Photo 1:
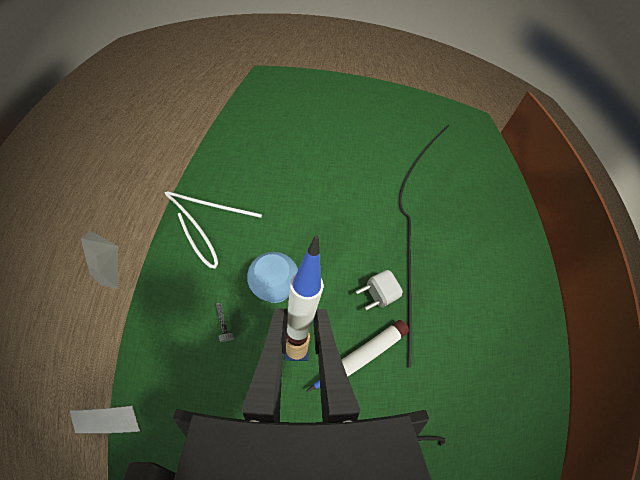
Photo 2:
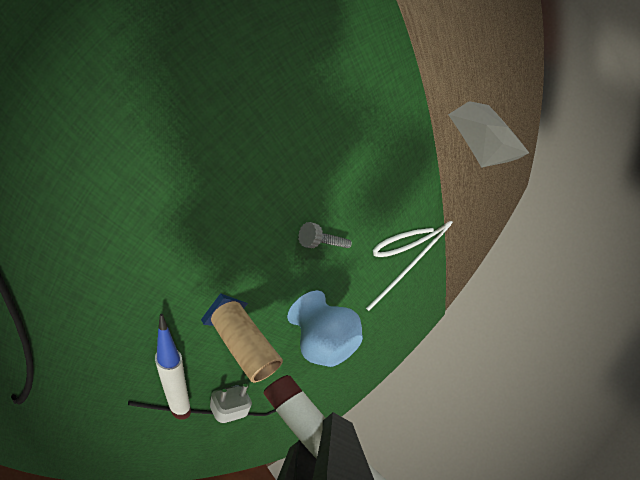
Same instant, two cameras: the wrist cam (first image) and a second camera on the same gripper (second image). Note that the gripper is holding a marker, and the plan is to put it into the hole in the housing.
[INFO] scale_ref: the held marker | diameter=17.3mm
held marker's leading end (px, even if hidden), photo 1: [297, 334]
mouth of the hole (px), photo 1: [296, 335]
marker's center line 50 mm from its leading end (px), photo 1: [302, 308]
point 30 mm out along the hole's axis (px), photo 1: [297, 323]
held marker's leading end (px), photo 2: [276, 383]
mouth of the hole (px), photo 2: [267, 371]
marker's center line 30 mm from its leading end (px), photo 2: [312, 428]
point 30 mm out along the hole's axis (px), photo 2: [303, 414]
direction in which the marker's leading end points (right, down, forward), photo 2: [-0.63, -0.61, 0.49]
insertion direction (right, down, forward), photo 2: [-0.66, -0.56, 0.51]
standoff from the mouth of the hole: 8 mm
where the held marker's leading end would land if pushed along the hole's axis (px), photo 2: [266, 371]
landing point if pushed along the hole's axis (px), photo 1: [297, 337]
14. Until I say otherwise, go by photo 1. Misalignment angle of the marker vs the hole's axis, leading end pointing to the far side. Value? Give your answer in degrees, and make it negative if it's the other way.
-1
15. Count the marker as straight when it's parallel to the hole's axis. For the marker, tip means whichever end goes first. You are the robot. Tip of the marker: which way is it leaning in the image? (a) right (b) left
b
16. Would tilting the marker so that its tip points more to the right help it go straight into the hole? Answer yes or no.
yes
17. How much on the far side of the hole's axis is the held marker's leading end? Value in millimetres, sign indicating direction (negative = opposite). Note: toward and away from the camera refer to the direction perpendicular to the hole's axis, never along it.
-1
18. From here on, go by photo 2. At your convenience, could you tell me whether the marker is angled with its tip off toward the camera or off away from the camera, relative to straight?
Toward
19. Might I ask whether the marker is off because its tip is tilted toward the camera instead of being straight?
Yes
